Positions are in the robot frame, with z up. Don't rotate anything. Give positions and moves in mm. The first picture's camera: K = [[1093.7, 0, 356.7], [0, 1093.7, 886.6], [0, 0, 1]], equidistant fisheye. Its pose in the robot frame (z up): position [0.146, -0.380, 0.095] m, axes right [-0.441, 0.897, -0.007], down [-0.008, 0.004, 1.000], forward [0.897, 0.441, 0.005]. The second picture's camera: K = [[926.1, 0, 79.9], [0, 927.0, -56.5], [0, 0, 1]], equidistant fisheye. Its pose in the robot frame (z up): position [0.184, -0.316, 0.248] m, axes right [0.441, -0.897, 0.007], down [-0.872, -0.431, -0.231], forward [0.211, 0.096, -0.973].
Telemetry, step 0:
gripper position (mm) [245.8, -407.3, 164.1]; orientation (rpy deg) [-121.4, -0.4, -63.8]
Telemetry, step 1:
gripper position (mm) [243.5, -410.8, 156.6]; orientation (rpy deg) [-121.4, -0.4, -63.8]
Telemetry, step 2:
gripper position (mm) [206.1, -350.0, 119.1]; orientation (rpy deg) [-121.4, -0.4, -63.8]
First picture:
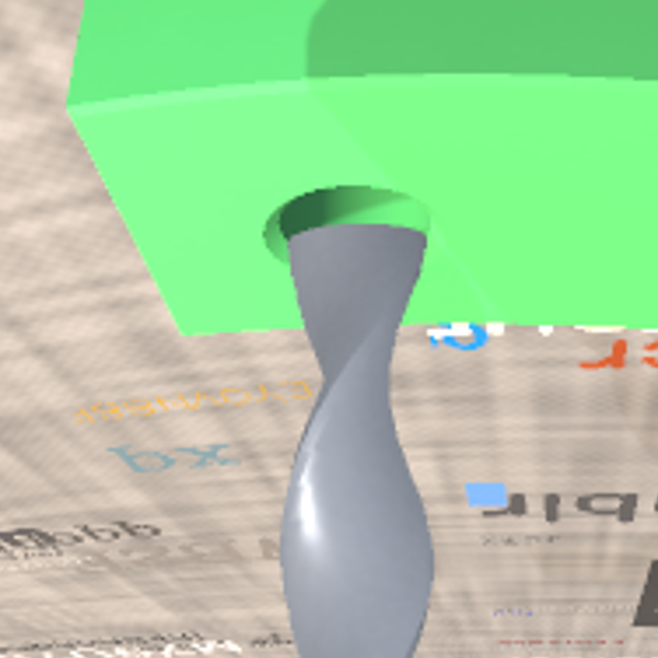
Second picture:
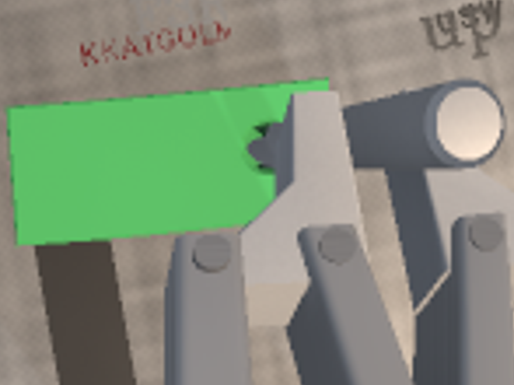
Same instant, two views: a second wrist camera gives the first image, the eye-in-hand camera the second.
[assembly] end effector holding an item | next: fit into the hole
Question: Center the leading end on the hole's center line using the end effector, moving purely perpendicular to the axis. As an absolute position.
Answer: [206.0, -350.2, 119.1]

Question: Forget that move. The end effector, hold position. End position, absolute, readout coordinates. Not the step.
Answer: [206.1, -350.0, 119.1]
